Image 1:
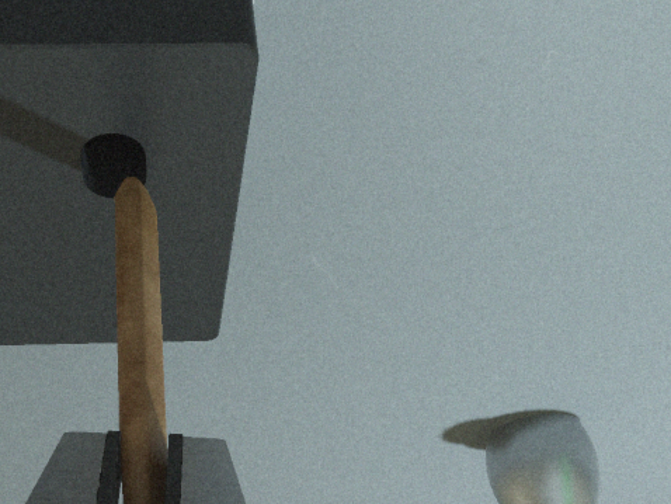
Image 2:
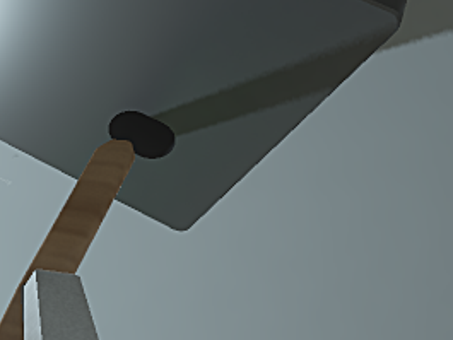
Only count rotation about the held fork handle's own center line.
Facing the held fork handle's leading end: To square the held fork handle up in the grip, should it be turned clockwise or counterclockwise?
counterclockwise
